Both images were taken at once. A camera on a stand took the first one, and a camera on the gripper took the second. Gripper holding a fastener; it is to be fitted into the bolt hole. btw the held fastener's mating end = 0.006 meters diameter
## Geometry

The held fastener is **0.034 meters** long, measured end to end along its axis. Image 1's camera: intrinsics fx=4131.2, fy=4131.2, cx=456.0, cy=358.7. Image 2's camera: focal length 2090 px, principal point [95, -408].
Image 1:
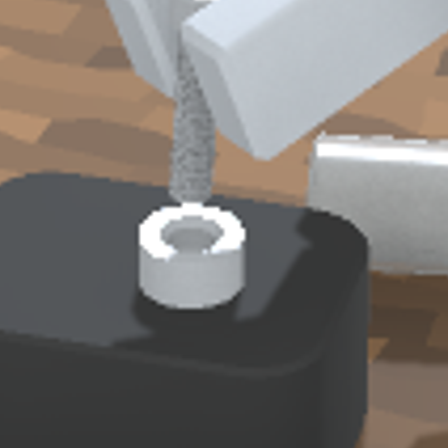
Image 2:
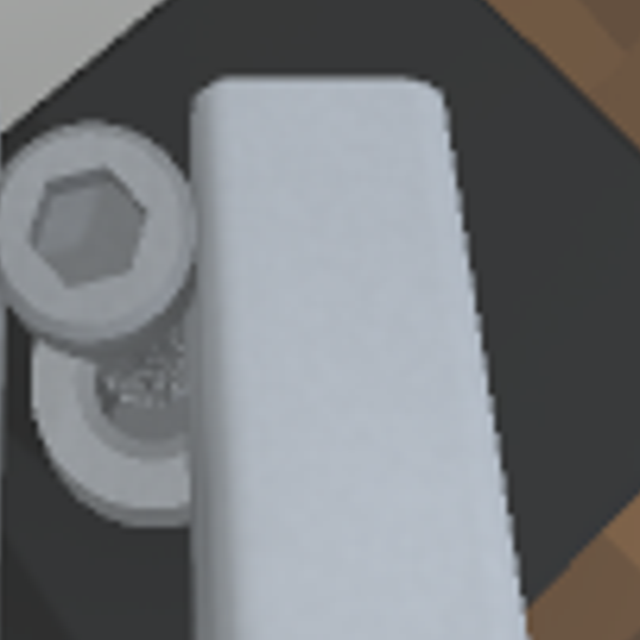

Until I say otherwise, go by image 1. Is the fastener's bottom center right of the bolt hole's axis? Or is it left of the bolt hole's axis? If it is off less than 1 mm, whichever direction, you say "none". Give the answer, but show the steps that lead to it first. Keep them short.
Bottom at [190, 193], bolt hole at [190, 233]
Gap along the axis ≈ 6.6 mm
Pushed straight in, it lands at [190, 233]
Its miss has a component of 0.0 px left
Scale that way ≈ 7.23 px/mm
Offset = 0.0 / 7.23 = 0.0 mm
Answer: none
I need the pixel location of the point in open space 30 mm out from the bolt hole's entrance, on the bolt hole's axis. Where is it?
[188, 46]
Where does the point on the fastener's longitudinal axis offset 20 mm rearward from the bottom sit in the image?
[199, 69]
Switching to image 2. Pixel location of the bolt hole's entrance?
[151, 378]
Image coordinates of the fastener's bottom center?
[149, 355]
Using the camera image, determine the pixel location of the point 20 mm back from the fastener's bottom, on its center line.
[117, 287]
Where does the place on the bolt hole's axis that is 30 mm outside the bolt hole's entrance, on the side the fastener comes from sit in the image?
[139, 252]
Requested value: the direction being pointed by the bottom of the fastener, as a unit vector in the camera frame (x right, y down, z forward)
[0.10, 0.49, 0.87]
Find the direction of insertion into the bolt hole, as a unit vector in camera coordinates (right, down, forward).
[0.04, 0.52, 0.85]
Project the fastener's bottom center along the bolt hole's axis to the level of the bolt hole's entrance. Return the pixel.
[151, 378]
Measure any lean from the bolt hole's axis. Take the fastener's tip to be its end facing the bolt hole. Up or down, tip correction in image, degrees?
Down 2°
